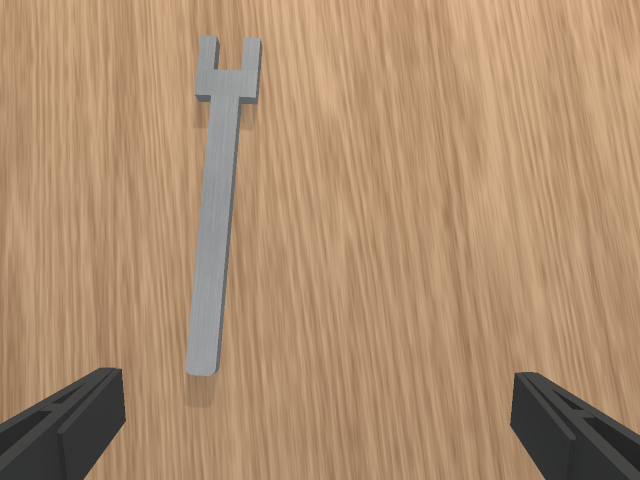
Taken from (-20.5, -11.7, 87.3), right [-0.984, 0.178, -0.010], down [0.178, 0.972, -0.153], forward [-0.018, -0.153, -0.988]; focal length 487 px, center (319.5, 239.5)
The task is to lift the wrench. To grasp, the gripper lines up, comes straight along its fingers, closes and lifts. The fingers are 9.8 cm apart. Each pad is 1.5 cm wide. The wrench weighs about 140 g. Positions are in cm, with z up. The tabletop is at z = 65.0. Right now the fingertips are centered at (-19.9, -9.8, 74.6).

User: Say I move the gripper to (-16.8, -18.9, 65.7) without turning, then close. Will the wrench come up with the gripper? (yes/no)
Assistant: yes
